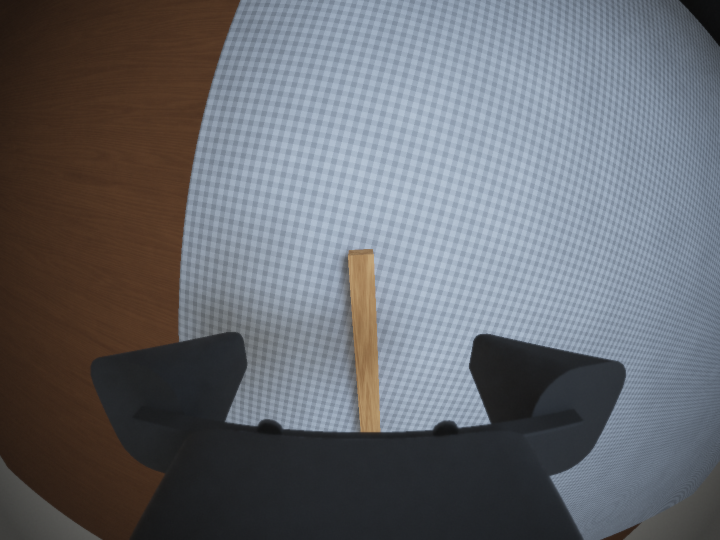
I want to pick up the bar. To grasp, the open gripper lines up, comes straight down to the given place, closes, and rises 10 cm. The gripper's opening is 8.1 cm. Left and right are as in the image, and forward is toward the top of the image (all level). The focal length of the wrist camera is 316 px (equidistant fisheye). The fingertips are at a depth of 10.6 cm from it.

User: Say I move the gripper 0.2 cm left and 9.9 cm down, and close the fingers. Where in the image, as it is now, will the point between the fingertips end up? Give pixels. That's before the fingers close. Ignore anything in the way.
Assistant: (356, 274)

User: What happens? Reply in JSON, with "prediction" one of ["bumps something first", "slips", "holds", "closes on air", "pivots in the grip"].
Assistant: {"prediction": "closes on air"}

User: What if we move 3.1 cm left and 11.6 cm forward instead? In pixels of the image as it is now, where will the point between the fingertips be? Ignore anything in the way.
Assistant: (260, 13)

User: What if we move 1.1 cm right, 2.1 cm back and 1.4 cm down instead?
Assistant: (384, 379)

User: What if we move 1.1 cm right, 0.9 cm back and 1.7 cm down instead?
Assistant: (385, 352)

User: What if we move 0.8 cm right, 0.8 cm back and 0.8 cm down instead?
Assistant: (378, 363)
